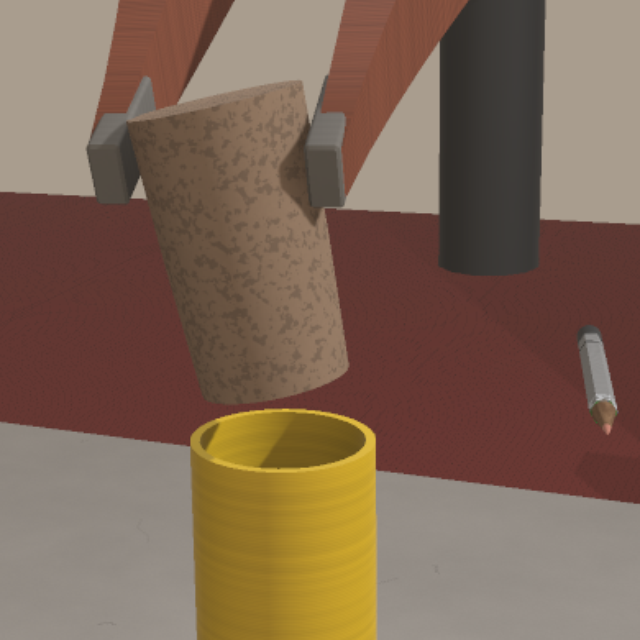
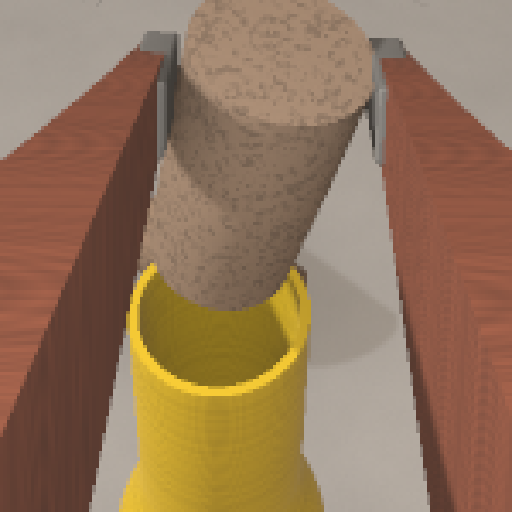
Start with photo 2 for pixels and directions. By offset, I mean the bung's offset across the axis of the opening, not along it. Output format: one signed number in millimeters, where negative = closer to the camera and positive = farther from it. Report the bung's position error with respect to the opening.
4
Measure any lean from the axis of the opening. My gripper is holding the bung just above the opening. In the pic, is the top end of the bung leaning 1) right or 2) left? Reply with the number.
1
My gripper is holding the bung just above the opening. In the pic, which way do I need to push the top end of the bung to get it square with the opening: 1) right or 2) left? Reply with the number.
2
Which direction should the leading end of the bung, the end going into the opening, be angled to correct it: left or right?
right
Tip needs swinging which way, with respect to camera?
Toward the camera.
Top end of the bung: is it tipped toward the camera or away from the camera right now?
toward
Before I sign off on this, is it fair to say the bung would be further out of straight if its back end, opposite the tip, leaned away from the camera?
No
